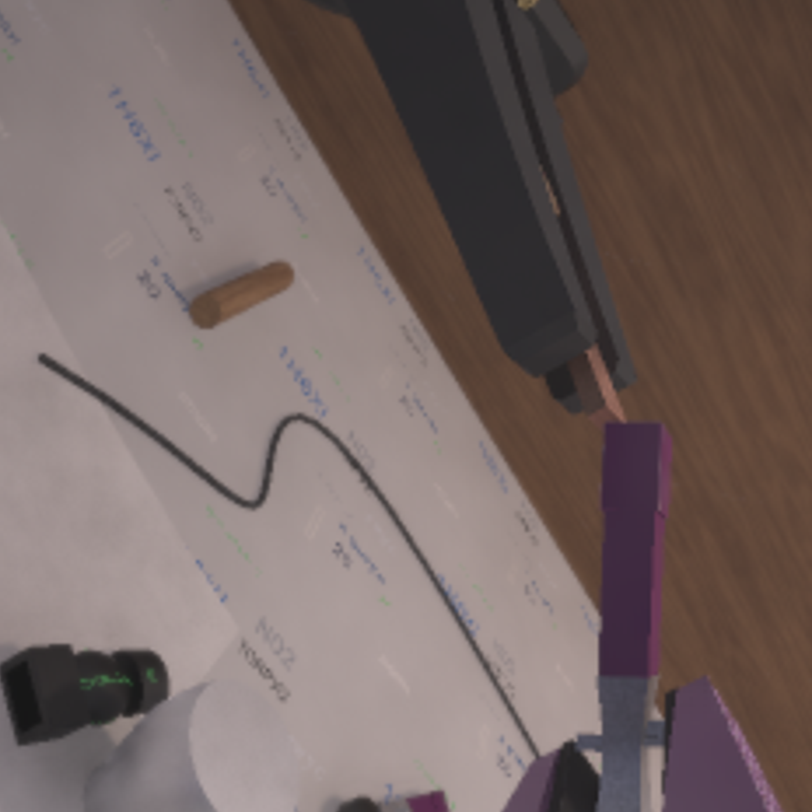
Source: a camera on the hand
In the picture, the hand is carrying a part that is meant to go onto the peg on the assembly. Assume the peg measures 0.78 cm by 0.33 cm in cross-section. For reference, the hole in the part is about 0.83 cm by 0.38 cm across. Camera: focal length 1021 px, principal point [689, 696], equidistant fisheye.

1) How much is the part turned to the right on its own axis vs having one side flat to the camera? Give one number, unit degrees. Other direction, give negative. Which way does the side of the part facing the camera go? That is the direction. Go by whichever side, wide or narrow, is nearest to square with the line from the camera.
-8
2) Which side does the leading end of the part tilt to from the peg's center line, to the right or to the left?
right
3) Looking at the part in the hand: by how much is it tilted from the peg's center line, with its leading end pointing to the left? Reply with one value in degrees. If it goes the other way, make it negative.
-23
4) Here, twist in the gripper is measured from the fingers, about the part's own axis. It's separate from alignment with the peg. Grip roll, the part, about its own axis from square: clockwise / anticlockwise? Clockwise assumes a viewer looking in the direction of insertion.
clockwise
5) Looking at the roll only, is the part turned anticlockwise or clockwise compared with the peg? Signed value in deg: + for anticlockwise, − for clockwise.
-13
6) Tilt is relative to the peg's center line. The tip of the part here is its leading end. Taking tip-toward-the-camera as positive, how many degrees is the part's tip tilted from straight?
21 degrees
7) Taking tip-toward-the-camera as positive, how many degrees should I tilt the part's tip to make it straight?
-21 degrees
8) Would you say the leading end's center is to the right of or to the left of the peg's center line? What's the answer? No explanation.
right
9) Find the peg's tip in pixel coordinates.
[608, 422]
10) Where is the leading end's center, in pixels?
[639, 429]
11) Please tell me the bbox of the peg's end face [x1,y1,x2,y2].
[586, 405, 629, 438]
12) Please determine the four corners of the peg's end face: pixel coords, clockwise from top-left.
[586, 416], [607, 405], [629, 428], [609, 438]
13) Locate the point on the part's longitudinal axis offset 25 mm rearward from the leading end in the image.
[631, 608]
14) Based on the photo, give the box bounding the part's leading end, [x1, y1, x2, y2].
[603, 420, 672, 437]
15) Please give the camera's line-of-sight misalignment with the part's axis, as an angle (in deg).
80
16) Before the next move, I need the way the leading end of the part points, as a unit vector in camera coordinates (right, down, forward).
[0.04, -1.00, -0.08]
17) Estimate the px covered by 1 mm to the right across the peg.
7.1
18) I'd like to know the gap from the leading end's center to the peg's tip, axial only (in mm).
4
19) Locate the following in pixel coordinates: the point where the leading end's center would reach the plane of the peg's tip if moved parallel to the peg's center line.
[631, 409]
